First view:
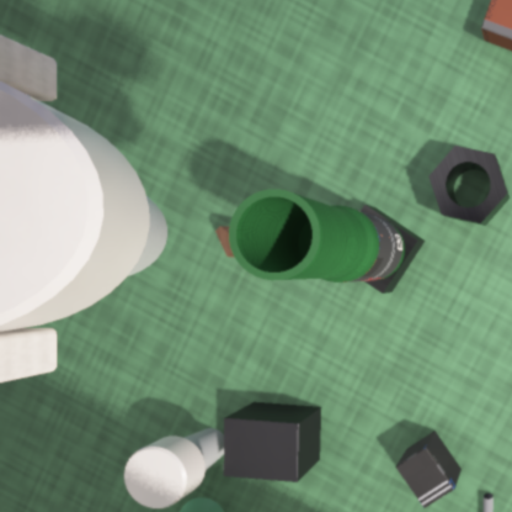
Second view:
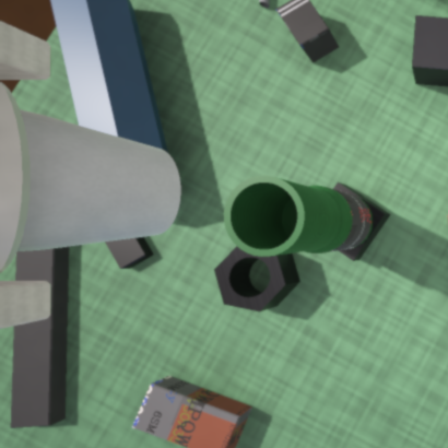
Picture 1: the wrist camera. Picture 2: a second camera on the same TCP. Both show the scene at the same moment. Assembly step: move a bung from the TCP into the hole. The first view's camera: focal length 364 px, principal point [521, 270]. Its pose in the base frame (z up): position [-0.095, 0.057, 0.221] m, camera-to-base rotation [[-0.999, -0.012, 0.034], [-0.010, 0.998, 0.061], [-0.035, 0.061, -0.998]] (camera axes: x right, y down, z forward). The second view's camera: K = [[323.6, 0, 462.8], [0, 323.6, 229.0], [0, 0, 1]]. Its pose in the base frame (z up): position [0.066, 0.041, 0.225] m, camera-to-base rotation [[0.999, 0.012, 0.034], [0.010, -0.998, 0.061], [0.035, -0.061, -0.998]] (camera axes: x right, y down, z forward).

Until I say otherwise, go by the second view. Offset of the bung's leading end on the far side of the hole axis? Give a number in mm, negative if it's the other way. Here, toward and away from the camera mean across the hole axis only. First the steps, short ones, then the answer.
The second view: leading end at [154, 191], hole at [263, 216]
The first view: leading end at [104, 230], hole at [274, 234]
Let g be the gap along the axis, d the offset away from the second view's camera, and s the offset downward in the second view
s ≈ -4.1 mm
In the second view it looks 22.3 mm out along the axis: 0.53 g + 0.85 d + 0.02 s = 22.3
In the first view it looks 29.2 mm out along the axis: 0.56 g - 0.83 d + 0.04 s = 29.2
Solving: g = 47.5 mm, d = -3.3 mm
Answer: -3.3
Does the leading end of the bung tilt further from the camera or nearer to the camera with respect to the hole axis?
Nearer
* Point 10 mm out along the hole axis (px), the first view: [252, 231]
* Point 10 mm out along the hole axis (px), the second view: [246, 214]
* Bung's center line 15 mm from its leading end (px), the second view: [57, 184]
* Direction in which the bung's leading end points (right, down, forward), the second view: [0.37, -0.01, 0.93]
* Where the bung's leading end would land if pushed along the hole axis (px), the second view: [273, 206]
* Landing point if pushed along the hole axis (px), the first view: [263, 245]
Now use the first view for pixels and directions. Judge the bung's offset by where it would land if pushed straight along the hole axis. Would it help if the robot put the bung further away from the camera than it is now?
No
